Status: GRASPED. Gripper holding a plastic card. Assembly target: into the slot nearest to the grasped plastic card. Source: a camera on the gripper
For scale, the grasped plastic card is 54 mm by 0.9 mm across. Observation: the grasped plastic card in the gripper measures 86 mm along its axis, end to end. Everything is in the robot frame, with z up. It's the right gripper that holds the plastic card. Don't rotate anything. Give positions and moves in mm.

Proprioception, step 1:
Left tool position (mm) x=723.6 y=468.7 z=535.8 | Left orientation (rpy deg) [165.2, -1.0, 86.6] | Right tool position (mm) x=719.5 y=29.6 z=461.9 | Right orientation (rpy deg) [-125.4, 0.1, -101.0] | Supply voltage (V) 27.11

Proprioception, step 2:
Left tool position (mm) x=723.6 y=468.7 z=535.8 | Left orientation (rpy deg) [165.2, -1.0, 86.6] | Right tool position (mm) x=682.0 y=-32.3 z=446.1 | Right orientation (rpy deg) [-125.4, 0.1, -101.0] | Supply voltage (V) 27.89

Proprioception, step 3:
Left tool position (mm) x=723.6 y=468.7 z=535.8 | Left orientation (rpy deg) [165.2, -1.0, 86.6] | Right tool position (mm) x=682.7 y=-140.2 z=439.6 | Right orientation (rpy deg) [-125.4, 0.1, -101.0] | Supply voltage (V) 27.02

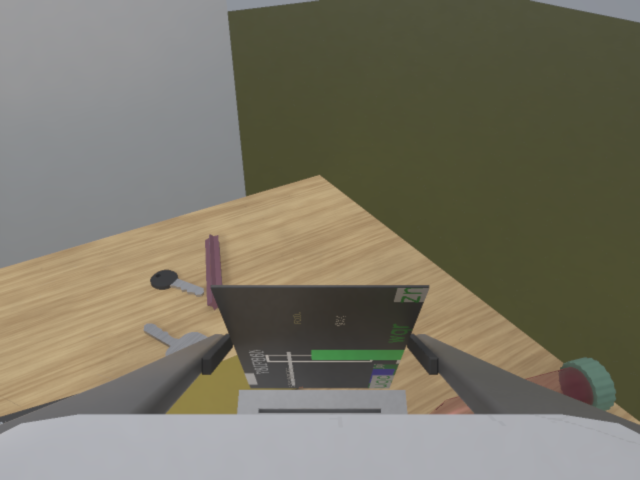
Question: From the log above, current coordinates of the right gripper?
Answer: x=682.7 y=-140.2 z=439.6
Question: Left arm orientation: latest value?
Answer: [165.2, -1.0, 86.6]
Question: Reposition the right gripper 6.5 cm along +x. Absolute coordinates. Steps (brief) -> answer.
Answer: Now at x=682.7 y=-140.2 z=439.6
Move by x=65.0 y=0.0 z=0.0
x: 682.7 + 65.0 = 747.7
y: -140.2 + 0.0 = -140.2
z: 439.6 + 0.0 = 439.6
Answer: x=747.7 y=-140.2 z=439.6
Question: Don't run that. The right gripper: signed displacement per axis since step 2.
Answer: x=0.7 y=-107.9 z=-6.5
